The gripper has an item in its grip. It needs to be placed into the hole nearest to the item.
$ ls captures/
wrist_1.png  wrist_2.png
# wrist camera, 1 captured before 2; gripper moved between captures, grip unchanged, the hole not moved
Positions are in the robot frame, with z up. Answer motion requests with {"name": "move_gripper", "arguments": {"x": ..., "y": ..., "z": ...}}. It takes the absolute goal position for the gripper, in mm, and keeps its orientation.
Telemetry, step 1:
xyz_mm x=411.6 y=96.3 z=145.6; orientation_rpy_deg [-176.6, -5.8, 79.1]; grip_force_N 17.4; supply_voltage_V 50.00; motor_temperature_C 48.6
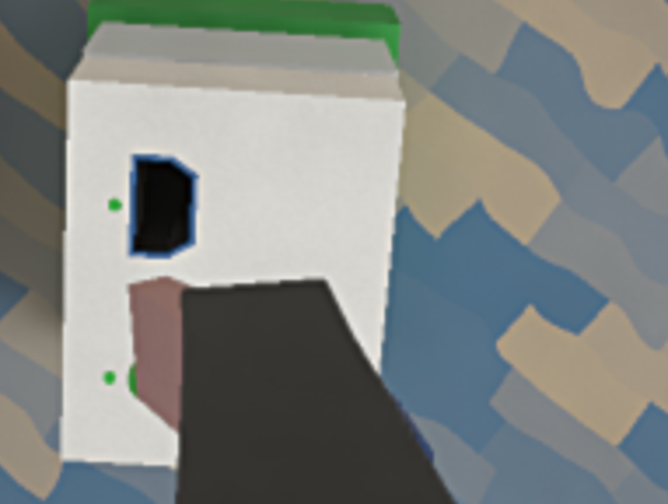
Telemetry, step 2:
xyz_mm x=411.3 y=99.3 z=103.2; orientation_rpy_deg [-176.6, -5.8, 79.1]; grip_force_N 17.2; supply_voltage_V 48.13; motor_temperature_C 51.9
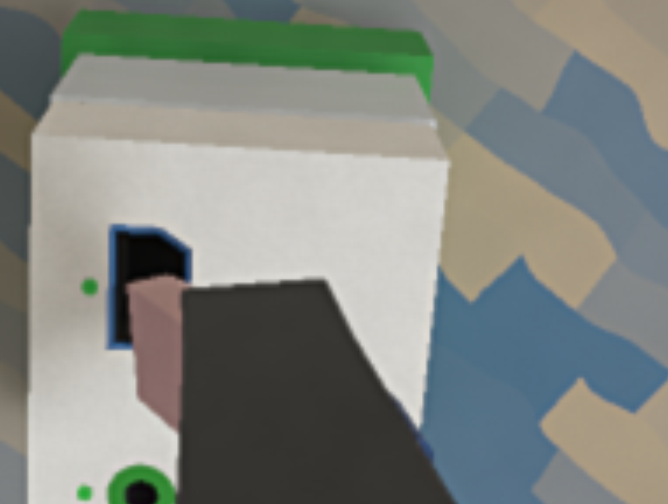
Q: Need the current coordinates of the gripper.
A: x=411.3 y=99.3 z=103.2
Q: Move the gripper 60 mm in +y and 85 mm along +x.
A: {"name": "move_gripper", "arguments": {"x": 496.3, "y": 159.3, "z": 103.2}}
